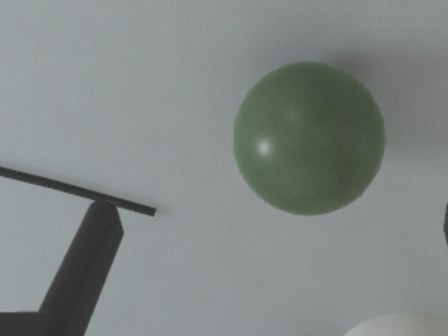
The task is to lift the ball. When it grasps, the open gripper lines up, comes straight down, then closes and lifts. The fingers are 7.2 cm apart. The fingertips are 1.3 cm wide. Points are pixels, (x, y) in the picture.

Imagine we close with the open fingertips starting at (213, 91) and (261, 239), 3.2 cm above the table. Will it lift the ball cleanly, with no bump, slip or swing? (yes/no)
no
